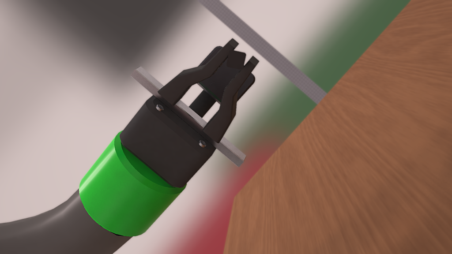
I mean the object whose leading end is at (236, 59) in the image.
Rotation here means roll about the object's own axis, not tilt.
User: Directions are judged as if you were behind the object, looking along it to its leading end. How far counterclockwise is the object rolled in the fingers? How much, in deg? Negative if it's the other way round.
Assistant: -28

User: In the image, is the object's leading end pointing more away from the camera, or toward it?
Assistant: Toward

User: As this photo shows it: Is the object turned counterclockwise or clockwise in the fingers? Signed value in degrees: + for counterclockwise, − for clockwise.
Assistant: 28
